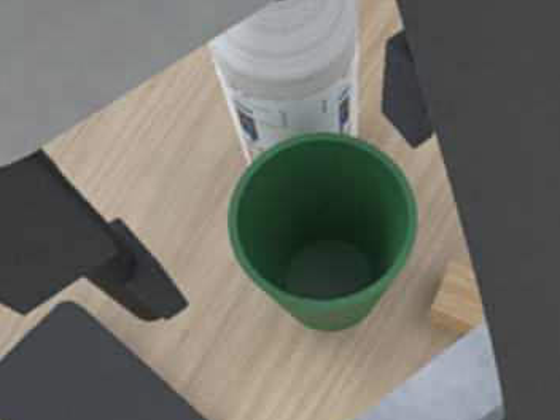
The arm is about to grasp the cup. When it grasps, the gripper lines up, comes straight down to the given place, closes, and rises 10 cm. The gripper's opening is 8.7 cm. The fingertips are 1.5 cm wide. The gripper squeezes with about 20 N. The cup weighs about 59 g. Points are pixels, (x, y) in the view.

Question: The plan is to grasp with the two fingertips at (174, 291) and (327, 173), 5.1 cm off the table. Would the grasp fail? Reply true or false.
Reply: true
